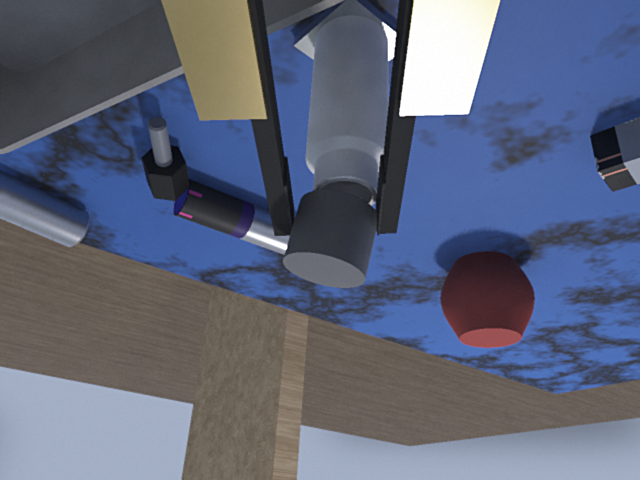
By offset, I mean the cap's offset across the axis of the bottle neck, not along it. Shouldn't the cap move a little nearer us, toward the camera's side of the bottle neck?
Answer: Yes

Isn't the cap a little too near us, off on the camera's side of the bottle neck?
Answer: No

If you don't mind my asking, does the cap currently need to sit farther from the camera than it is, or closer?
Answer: closer

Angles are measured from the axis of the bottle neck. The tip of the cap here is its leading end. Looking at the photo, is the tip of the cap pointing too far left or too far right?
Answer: It's pointing too far right.

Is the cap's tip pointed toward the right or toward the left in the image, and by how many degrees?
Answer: Toward the right, 10°

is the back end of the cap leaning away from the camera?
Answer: yes

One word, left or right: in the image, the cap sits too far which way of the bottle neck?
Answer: left
